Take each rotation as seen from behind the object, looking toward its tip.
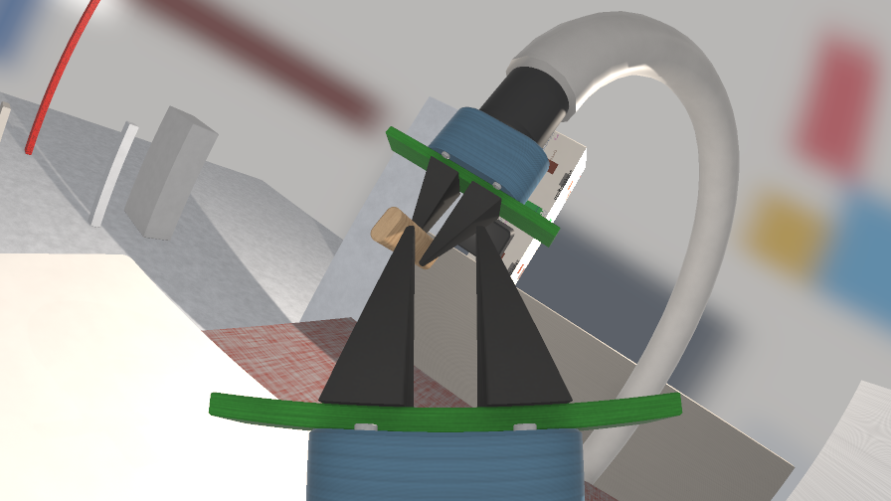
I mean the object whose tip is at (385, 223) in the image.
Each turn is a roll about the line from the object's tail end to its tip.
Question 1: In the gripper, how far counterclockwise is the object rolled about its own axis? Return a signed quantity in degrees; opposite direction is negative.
+5
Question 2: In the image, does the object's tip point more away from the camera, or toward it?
toward
